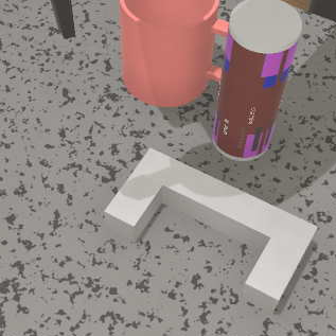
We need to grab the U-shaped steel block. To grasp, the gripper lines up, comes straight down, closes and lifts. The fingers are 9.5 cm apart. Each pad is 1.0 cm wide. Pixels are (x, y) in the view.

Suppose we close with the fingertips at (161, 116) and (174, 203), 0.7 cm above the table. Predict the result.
A finger hits the U-shaped steel block on the way in.
